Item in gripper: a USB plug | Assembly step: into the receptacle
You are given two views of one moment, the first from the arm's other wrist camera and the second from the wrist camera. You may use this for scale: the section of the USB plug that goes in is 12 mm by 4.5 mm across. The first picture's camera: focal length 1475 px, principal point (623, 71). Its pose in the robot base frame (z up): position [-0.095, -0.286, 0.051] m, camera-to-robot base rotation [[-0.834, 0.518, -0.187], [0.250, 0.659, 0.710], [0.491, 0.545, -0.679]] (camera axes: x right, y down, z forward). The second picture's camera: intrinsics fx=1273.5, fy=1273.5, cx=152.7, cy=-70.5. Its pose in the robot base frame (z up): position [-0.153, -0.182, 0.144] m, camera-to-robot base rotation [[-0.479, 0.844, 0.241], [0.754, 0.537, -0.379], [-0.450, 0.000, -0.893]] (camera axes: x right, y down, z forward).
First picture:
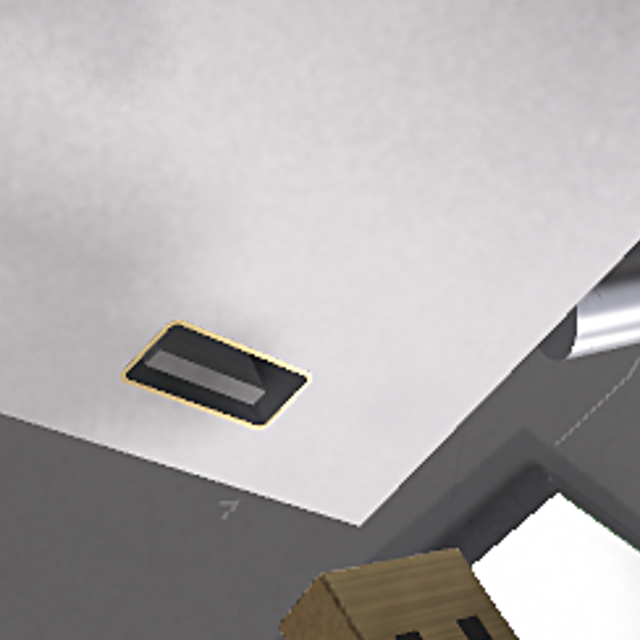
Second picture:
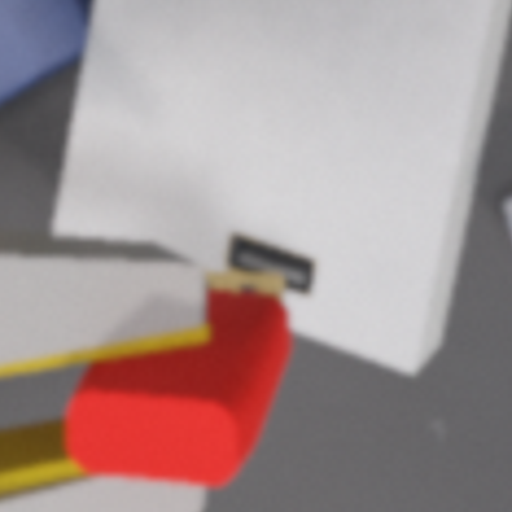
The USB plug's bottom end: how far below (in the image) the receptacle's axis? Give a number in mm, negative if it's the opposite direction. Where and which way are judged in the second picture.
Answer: -1.5
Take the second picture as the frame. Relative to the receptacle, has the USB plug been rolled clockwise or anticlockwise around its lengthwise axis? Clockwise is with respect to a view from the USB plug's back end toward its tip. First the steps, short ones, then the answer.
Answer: Across its tip, its midline runs from (186, 286) to (284, 292)
Matched to the receptacle, that would run from (187, 276) to (283, 302)
So it's rolled about 12° anticlockwise
Answer: anticlockwise
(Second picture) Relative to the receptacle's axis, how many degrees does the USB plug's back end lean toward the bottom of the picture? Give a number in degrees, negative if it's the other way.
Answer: 3
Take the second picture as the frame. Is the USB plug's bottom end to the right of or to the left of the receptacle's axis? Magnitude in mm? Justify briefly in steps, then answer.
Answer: Tip at (234, 289), receptacle at (270, 263)
Gap along the axis ≈ 18.6 mm
Pushed straight in, it lands at (289, 254)
Its miss has a component of 19.0 px to the right
Scale that way ≈ 7.02 px/mm
Offset = 19.0 / 7.02 = 2.7 mm
Answer: 2.7 mm right
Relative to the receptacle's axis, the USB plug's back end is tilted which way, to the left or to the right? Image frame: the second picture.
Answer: right
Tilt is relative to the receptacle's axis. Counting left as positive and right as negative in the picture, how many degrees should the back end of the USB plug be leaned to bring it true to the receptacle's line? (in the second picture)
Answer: 13°
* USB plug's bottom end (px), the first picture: (371, 583)
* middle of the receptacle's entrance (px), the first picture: (220, 377)
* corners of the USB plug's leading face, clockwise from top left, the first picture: (318, 570), (458, 544), (417, 594), (274, 626)
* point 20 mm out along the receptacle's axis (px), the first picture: (328, 620)
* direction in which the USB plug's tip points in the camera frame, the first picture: [-0.59, -0.63, 0.50]
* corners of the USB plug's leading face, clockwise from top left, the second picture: (186, 268), (283, 274), (284, 311), (186, 304)
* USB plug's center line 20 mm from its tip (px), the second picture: (200, 350)
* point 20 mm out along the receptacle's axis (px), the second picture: (209, 302)
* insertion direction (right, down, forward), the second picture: [0.45, 0.00, 0.89]
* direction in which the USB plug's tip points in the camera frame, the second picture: [0.24, -0.05, 0.97]
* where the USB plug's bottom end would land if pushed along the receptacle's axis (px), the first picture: (266, 365)
